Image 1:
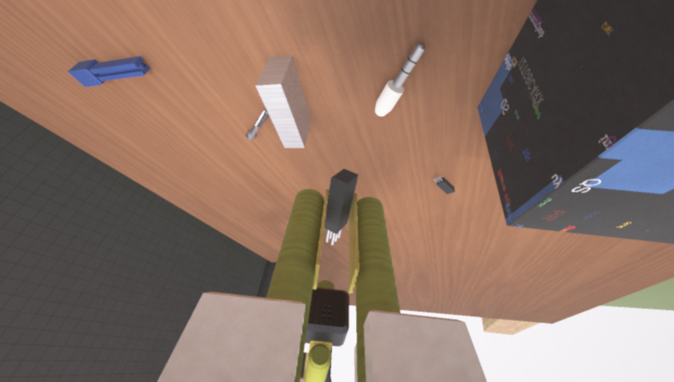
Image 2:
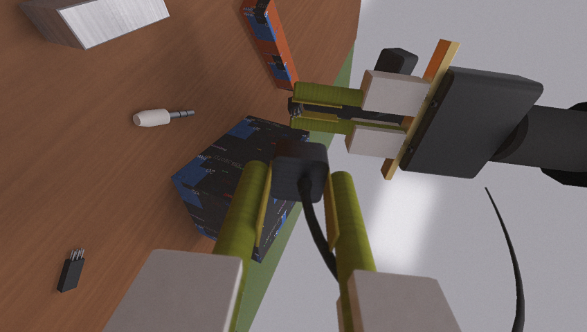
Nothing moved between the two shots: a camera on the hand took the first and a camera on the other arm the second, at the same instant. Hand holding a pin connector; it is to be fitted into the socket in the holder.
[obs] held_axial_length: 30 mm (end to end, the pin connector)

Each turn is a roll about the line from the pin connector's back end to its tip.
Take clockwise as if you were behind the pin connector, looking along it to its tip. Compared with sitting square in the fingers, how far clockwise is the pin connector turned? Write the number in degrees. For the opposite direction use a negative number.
29

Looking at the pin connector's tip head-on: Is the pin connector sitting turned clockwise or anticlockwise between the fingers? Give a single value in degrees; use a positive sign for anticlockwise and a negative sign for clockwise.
29
